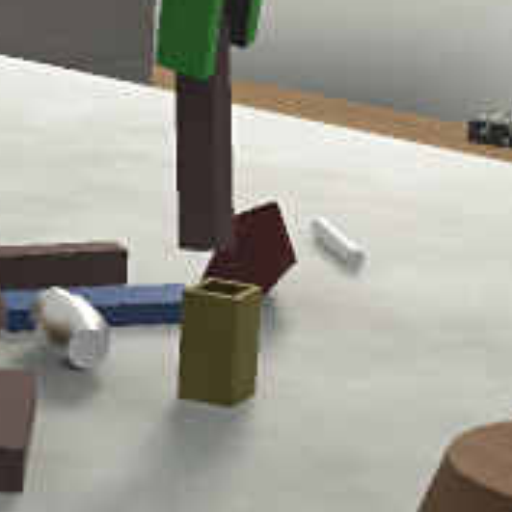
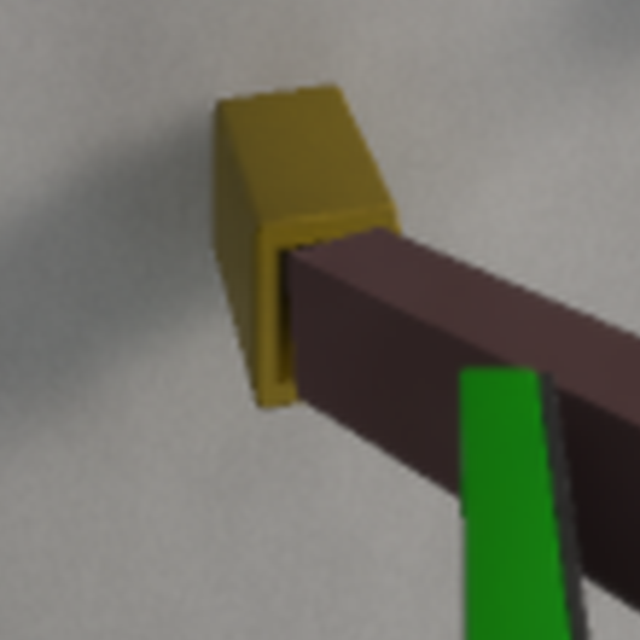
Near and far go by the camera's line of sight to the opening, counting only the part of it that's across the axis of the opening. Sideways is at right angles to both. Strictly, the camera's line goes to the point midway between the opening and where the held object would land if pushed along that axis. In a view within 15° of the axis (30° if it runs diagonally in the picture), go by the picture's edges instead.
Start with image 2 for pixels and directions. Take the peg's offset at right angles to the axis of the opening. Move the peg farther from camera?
Yes
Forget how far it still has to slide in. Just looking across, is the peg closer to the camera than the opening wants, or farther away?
closer
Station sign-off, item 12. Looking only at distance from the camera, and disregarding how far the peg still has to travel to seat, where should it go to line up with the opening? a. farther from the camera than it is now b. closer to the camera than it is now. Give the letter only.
a
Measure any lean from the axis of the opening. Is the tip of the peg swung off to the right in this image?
No.
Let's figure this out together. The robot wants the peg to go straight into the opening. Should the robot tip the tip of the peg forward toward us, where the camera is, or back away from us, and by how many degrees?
Forward toward us, 5 degrees.
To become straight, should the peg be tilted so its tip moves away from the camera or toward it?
It should be tilted so its tip moves toward the camera.
